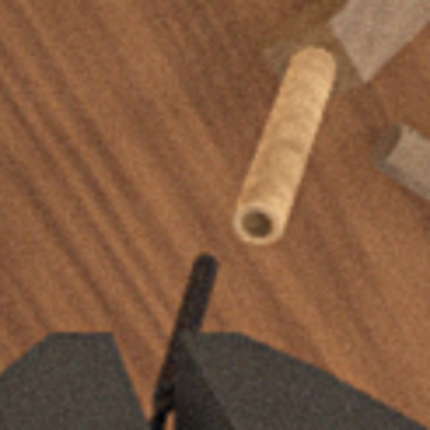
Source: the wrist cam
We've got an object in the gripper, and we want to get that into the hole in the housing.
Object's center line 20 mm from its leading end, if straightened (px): (167, 365)
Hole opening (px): (257, 225)
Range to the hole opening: 19.3 cm
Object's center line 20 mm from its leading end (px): (178, 358)
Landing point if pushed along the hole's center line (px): (223, 219)
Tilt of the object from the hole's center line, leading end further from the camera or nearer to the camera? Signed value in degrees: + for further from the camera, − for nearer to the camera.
4.5
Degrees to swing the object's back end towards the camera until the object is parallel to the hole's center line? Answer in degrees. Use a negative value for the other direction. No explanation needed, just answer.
-4.5
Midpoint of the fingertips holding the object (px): (141, 398)
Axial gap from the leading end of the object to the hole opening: 9.6 mm
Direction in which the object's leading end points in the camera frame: [0.28, -0.59, 0.76]
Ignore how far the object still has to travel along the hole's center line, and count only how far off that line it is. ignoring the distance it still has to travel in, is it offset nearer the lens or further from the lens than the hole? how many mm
further from the lens, 0.9 mm
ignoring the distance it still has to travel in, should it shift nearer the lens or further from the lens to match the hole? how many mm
nearer the lens, 0.9 mm
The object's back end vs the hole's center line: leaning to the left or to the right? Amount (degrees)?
2.7° right
